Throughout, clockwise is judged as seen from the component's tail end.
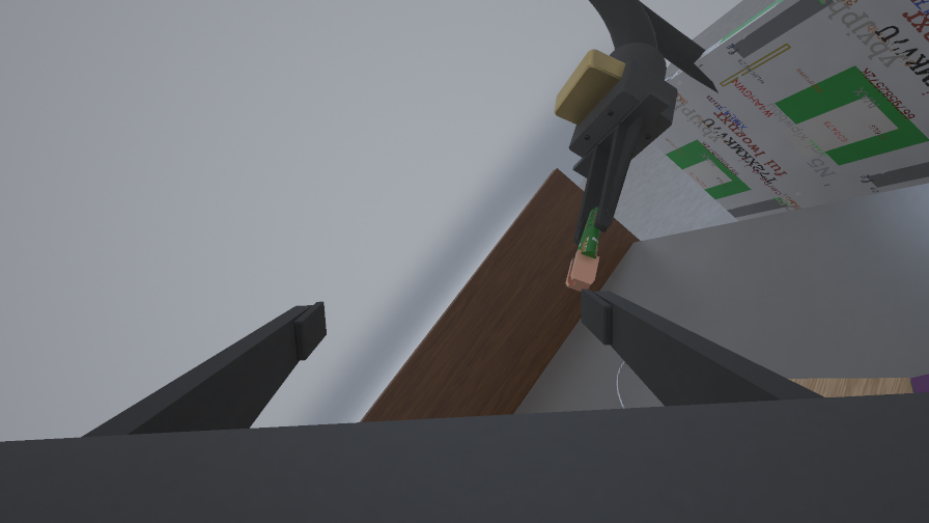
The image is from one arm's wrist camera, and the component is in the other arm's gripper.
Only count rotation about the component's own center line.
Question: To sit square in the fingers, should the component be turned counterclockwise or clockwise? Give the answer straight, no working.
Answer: counterclockwise
